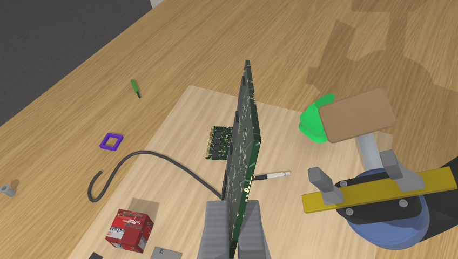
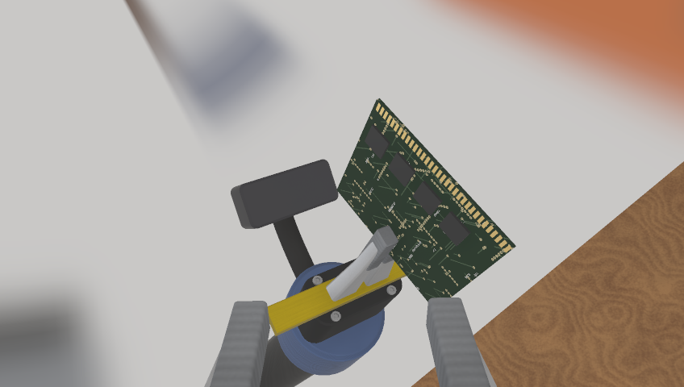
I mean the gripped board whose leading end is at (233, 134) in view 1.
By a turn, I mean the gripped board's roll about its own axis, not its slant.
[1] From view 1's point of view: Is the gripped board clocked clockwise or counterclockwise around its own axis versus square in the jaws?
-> Clockwise
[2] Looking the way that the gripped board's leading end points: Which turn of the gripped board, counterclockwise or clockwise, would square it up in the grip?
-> Counterclockwise
